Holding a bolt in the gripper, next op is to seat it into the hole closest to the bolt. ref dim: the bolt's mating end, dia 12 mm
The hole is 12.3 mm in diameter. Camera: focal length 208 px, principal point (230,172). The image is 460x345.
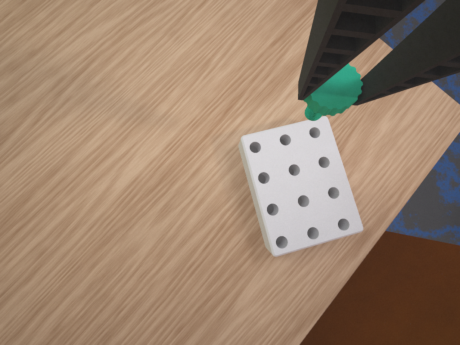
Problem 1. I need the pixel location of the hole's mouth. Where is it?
(285,139)

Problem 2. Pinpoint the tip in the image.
(312,113)

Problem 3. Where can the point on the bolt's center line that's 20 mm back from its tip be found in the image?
(323,98)

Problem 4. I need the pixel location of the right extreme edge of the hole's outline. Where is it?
(291,139)

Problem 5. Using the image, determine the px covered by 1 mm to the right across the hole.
0.9

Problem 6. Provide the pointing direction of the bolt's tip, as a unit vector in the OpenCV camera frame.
[0.08, 0.16, 0.98]

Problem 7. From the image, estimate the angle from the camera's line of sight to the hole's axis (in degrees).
24

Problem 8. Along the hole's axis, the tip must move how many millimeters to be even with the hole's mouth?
Can't tell exactly from this far: about 71 to 95 mm. A closer look would help.

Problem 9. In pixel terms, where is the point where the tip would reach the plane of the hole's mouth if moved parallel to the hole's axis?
(280,142)

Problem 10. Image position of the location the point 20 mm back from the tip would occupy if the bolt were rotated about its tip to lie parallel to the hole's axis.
(327,99)

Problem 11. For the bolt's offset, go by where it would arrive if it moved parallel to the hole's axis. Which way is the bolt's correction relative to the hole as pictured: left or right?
Right

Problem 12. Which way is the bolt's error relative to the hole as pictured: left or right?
Left

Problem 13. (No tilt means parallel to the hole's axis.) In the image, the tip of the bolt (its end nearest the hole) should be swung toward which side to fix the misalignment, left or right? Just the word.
left

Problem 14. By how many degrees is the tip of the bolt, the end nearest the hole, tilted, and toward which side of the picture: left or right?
7° to the right

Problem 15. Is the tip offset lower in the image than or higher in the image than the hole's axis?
lower
